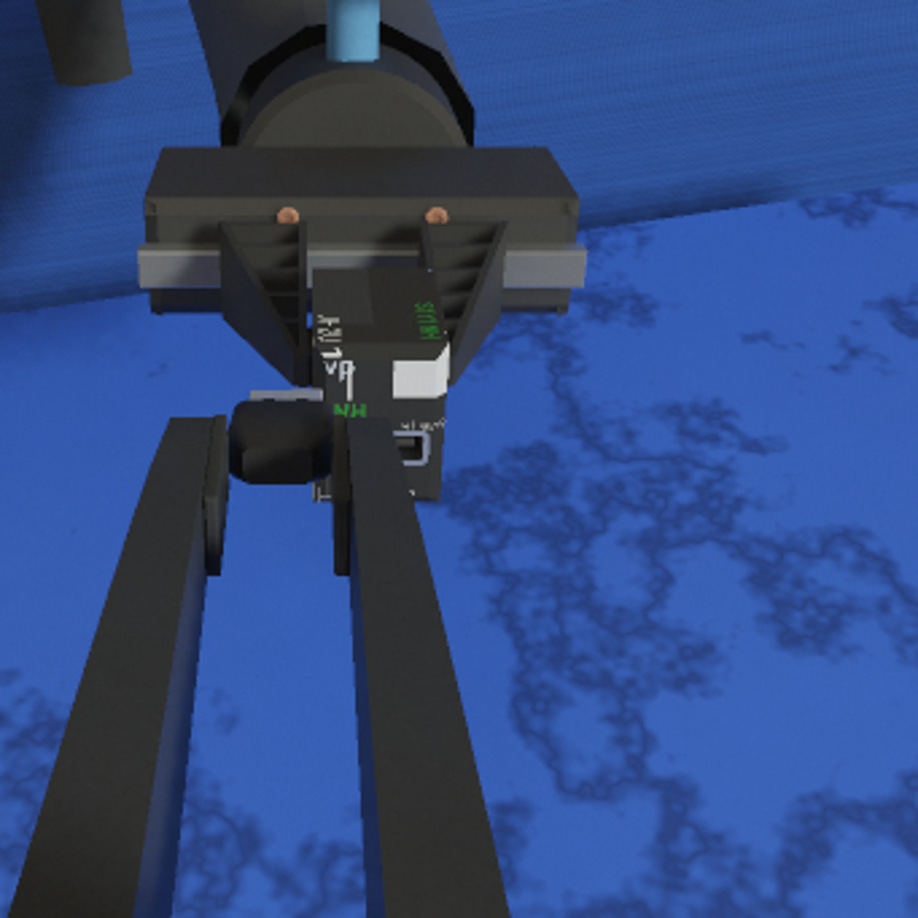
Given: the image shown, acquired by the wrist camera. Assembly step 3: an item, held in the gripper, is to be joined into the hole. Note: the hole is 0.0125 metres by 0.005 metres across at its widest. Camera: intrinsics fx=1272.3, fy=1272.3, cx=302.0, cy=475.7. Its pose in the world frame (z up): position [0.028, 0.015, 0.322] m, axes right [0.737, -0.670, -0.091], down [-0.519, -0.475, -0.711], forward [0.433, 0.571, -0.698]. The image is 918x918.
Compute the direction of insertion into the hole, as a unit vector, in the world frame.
[0.63, 0.73, -0.26]

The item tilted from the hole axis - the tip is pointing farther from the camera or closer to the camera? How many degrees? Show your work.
If it were straight, the item would be seen about 26° from end-on
It's seen about 18° from end-on
Its rear end leans 26 - 18 = 8° closer to the camera, so its tip points farther from the camera
Answer: Farther, 8°

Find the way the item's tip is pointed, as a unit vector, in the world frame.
[0.61, 0.68, -0.40]

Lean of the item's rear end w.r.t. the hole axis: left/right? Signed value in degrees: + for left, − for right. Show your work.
Tip at x=286, y=402
30 mm back along its center line: x=277, y=465
If it were straight, that would be at x=284, y=492
The difference has a component of 5.2 px left
At about 6.95 px/mm, that's 5.2 / 6.95 = 0.7 mm
Its rear end leans asin(0.7 / 30) = 1° that way, so its tip points right
Answer: 1

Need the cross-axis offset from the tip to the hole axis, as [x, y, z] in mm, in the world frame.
[9.6, -13.9, -15.7]

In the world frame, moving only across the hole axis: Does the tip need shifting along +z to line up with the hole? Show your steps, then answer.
Move right ≈ 16.9 mm, along [0.75, -0.66, -0.03]
Move farther from the camera ≈ 15.8 mm, along [-0.19, -0.18, -0.96]
z: 16.9 × -0.03 + 15.8 × -0.96 = -15.7 mm
Answer: No

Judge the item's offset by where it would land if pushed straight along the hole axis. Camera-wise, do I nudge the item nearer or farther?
farther

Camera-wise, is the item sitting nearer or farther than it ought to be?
nearer

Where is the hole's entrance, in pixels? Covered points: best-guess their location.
x=387, y=448

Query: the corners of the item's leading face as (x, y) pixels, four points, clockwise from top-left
x=250, y=389, x=323, y=389, x=323, y=415, x=251, y=415

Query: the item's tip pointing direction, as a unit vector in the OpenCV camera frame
[0.03, -0.36, 0.93]

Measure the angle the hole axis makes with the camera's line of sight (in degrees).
28°

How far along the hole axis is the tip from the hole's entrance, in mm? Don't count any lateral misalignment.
11.5 mm

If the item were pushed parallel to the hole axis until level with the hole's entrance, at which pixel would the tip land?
x=287, y=373

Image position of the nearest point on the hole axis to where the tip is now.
x=391, y=479

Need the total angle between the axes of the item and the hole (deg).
8°

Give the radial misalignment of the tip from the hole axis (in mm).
23.1 mm
